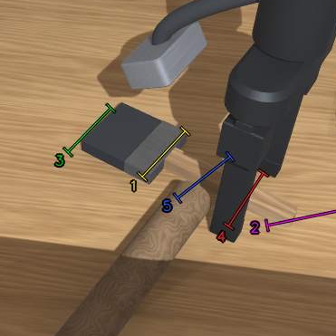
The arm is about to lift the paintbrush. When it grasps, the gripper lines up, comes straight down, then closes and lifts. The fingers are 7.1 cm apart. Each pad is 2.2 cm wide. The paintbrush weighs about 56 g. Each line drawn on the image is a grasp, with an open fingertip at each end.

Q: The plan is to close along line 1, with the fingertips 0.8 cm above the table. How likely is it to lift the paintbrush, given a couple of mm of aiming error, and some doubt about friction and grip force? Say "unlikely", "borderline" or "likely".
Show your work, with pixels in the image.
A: Open fingertips: (142, 176) and (185, 131)
Way in: clear.
The fingers overlap it by 0.5 cm from their tips.
Width at the pads: 6.4 cm
Once gripped, the pads press on it head-on.
Weight: about 56 g
Center of mass: (166, 156), 0.3 cm horizontally from the middle of where it's gripped
The pads can hold that.
Answer: likely
